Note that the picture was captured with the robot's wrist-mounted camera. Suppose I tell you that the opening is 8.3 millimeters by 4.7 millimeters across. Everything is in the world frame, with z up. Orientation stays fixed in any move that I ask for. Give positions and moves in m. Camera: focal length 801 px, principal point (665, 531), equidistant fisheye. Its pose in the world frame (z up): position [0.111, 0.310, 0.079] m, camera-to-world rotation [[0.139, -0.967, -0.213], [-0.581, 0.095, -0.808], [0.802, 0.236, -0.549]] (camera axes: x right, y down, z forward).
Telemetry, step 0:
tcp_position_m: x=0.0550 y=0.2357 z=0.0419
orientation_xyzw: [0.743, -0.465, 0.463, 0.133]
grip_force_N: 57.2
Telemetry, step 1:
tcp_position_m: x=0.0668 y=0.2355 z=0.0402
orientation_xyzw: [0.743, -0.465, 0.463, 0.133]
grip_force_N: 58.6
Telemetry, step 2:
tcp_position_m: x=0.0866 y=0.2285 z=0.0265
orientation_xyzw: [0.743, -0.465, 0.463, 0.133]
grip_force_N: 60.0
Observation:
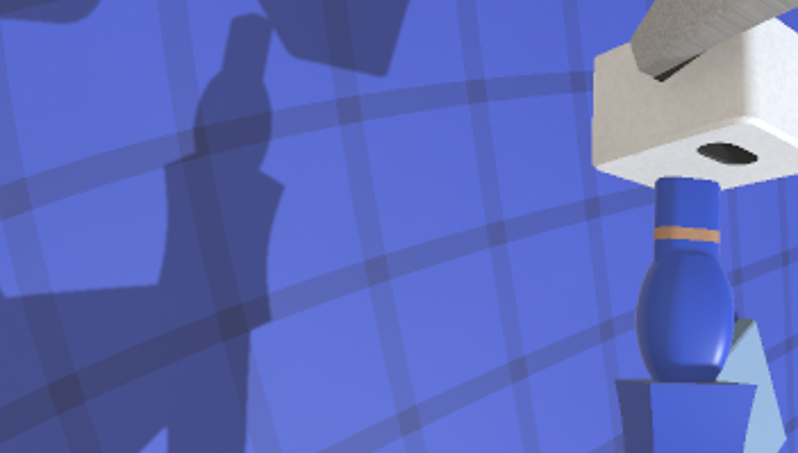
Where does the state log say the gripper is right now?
x=0.0866 y=0.2285 z=0.0265
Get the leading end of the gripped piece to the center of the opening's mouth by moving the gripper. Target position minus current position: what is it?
x=0.0052 y=-0.0059 z=0.0011
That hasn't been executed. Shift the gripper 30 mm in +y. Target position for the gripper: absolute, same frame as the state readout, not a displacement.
x=0.0866 y=0.2585 z=0.0265
